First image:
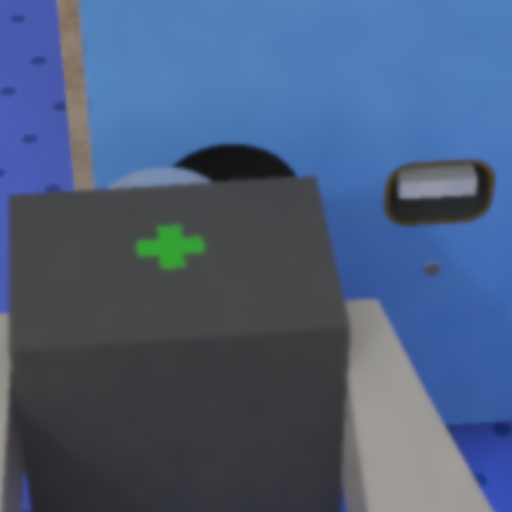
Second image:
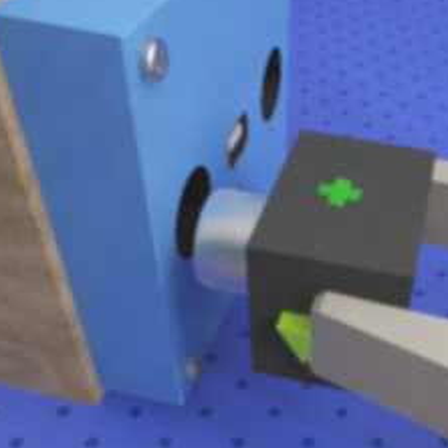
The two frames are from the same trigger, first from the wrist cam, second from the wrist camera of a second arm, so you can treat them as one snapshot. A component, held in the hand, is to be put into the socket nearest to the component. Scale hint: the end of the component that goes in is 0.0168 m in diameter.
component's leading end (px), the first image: (161, 225)
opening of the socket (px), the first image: (228, 205)
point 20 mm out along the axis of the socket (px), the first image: (244, 319)
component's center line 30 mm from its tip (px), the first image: (181, 411)
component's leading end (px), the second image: (211, 236)
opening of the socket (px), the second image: (194, 212)
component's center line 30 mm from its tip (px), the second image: (384, 268)
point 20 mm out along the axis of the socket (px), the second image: (300, 234)
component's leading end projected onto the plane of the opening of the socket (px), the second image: (175, 229)
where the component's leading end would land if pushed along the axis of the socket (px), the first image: (158, 191)

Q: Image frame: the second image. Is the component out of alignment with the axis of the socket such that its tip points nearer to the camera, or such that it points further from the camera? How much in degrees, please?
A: 0 degrees

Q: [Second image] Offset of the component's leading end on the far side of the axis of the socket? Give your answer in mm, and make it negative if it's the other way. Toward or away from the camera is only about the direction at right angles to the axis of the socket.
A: -8

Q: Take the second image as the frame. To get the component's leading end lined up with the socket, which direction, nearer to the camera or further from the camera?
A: further

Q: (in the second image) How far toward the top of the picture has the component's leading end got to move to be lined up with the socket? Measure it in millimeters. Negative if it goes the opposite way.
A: +4

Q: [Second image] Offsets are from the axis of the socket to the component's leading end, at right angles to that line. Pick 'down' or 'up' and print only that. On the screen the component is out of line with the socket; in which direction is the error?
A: down
